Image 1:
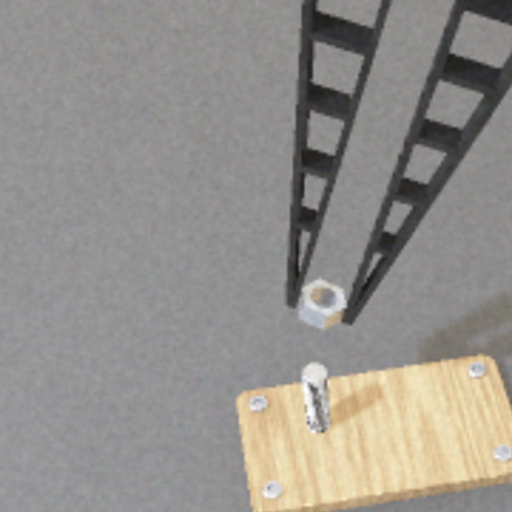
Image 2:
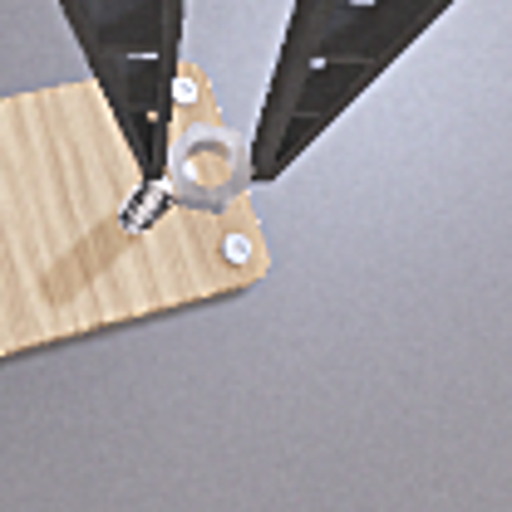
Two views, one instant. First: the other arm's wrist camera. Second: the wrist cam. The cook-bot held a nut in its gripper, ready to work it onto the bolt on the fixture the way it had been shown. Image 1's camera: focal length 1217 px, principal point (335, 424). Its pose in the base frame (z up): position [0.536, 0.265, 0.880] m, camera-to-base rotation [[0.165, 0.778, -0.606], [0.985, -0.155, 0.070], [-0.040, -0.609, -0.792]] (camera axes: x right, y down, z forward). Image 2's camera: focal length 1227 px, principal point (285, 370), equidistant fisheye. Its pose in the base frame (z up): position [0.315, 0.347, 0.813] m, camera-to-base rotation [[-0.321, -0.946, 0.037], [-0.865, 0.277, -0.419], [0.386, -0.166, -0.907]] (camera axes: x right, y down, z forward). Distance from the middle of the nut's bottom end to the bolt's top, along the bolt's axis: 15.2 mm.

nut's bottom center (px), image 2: (206, 175)
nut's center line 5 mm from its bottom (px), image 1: (323, 297)
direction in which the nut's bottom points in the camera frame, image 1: [-0.23, 0.57, 0.79]
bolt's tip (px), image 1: (314, 371)
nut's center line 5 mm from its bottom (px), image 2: (209, 162)
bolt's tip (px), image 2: (176, 174)
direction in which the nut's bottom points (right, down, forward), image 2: [-0.13, 0.15, 0.98]
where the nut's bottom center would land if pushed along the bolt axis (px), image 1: (322, 355)
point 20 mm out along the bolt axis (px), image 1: (309, 314)
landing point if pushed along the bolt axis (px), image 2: (169, 210)
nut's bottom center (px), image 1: (318, 312)

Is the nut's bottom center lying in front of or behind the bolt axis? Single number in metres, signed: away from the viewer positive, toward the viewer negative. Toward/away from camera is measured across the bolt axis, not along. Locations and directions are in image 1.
0.0049
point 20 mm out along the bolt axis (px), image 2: (226, 124)
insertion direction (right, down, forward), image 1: [0.04, 0.61, 0.79]

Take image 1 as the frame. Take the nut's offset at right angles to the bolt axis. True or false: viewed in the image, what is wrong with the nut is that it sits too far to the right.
True

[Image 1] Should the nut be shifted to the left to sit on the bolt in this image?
Yes
